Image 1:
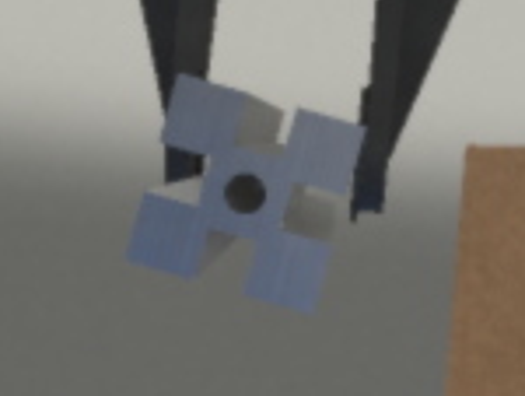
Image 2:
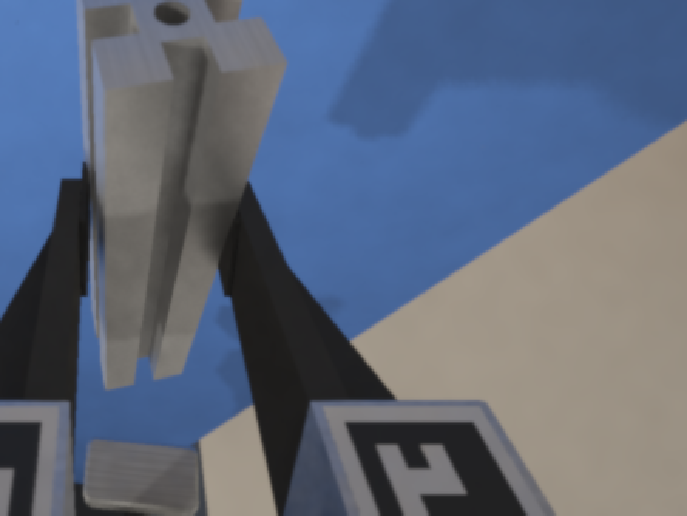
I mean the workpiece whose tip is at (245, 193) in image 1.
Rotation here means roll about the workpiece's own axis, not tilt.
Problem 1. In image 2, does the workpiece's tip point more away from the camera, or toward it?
Away

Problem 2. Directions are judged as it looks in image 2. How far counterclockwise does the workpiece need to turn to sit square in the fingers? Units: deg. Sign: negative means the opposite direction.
-11
